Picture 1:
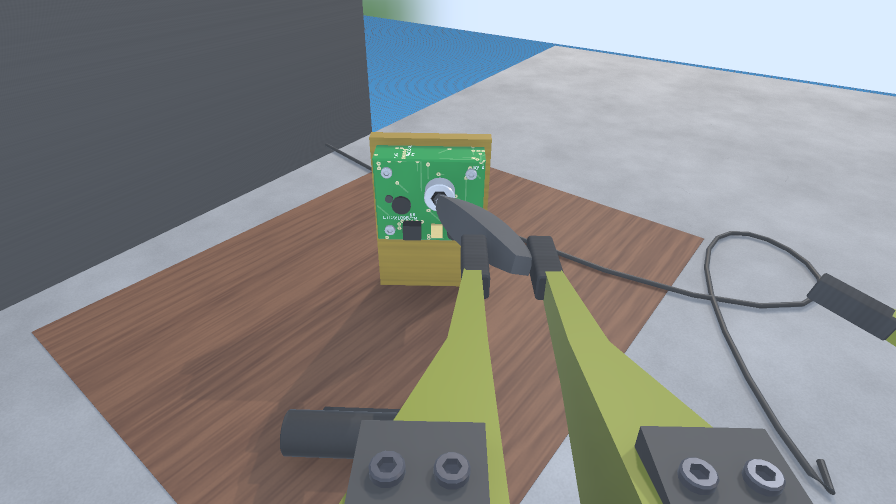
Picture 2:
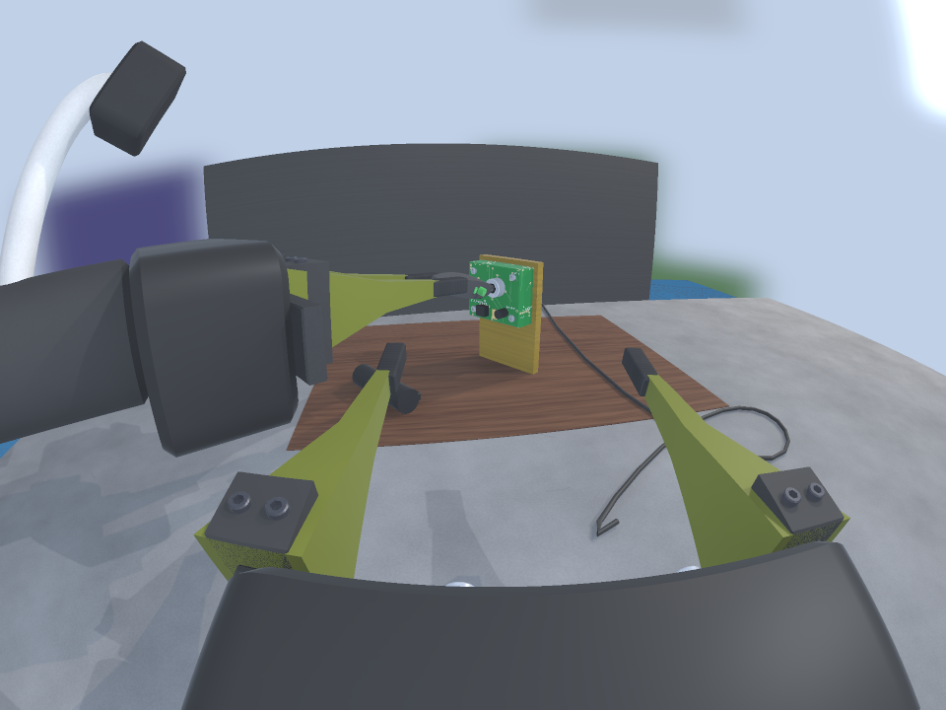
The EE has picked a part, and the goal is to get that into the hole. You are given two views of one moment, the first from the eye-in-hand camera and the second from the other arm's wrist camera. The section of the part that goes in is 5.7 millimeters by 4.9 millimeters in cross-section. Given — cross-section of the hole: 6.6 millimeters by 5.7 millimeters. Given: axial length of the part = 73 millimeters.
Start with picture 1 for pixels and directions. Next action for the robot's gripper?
Swing the part's tail end 18° left and 15° away from the camera, pivoting on its tip. Turn it 16° counterclockwise, as seen from its tail end. Then push it straight in.
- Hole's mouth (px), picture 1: (439, 198)
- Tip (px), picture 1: (439, 199)
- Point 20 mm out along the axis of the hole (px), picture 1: (437, 225)
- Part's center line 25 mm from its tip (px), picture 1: (461, 217)
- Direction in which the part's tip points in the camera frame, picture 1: [-0.32, -0.33, 0.89]
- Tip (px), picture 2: (490, 288)
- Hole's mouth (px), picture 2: (491, 288)
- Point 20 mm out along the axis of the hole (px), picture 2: (469, 293)
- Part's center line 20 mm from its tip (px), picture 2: (478, 287)
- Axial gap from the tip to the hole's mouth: 1.2 mm
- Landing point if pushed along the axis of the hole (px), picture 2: (491, 288)
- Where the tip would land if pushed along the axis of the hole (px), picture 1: (440, 198)
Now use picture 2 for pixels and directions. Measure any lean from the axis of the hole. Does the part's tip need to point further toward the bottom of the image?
No
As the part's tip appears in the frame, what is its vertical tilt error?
Tip tilted down
